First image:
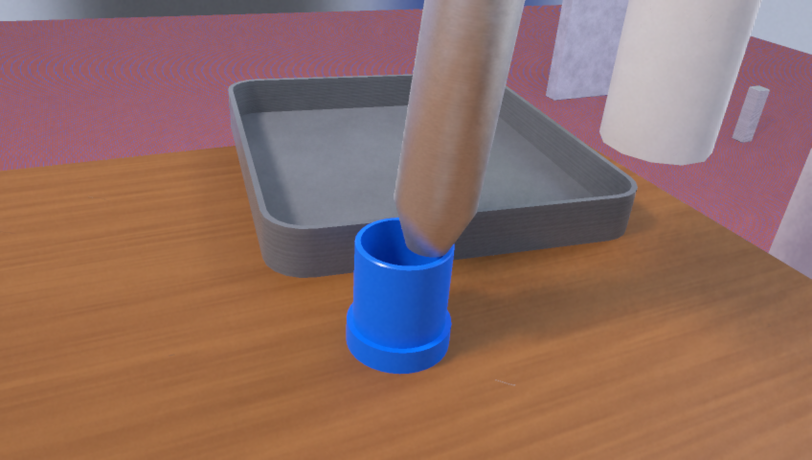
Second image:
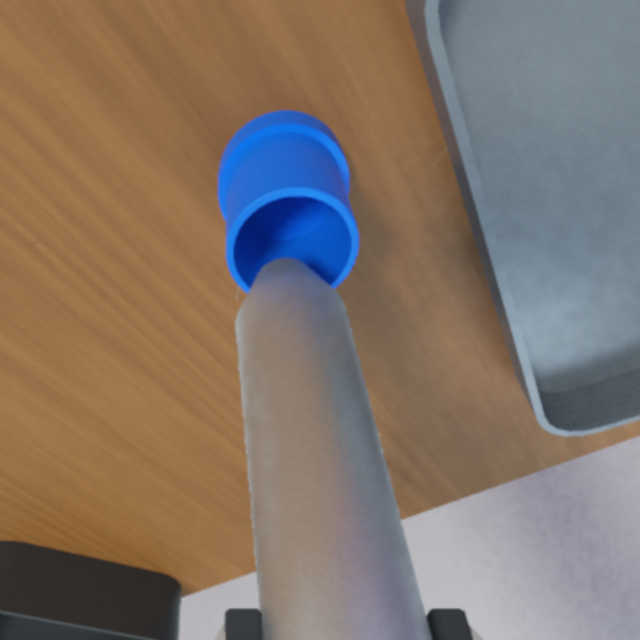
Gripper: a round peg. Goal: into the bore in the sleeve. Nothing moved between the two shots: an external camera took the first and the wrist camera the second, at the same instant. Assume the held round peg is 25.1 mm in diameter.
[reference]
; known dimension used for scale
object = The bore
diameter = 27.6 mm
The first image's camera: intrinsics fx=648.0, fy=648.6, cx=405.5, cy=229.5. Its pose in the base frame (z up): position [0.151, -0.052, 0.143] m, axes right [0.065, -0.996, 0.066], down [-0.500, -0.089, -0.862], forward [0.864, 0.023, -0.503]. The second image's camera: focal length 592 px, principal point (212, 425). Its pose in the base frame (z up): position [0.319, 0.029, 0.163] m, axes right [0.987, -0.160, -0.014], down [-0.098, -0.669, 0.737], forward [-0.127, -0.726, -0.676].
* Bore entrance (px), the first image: (404, 241)
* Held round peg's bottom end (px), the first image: (427, 245)
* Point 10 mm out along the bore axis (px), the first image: (407, 213)
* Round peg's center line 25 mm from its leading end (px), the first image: (441, 171)
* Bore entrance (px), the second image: (291, 252)
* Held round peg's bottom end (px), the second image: (283, 280)
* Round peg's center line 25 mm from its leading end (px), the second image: (295, 353)
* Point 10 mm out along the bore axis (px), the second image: (295, 276)
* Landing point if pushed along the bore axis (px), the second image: (283, 278)
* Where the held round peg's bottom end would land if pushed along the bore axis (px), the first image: (427, 247)

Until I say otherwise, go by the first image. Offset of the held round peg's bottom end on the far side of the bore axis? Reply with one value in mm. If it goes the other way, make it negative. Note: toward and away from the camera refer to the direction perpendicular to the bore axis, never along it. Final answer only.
-3

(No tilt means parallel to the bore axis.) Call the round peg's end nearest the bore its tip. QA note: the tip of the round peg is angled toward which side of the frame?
Left

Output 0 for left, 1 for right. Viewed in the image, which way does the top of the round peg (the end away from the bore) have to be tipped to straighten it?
0

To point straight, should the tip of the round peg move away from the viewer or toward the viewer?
away

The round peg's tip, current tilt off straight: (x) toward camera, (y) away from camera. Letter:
x

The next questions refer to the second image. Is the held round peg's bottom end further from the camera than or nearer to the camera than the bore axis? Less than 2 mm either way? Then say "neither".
Further

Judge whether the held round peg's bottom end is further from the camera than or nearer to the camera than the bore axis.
Further
